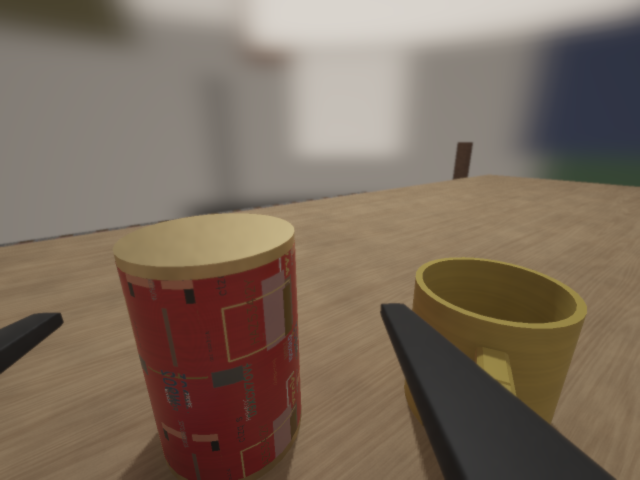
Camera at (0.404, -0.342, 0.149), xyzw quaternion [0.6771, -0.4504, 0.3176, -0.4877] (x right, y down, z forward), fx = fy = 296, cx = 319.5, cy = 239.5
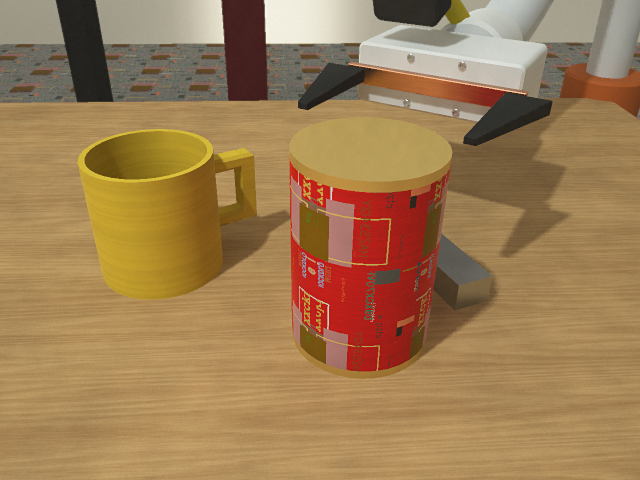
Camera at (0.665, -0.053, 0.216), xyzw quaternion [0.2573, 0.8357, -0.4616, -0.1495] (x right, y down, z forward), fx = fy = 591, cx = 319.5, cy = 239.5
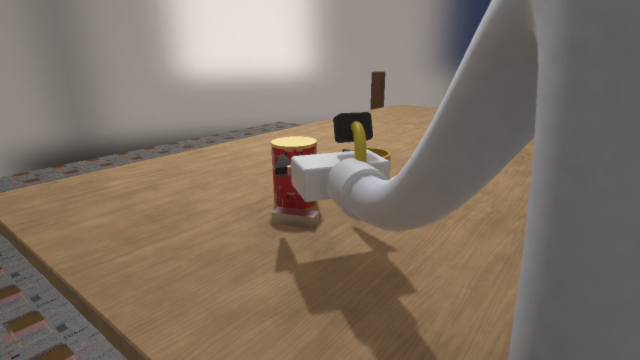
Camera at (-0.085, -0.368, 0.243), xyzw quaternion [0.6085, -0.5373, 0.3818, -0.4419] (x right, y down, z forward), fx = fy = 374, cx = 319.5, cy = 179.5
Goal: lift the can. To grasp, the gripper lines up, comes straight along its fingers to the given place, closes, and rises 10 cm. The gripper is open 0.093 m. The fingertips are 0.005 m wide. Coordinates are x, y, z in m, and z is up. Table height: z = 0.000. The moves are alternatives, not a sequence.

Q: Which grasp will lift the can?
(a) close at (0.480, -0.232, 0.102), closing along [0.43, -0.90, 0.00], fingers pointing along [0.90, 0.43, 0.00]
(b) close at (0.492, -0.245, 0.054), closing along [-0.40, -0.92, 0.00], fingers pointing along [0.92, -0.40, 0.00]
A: (b)
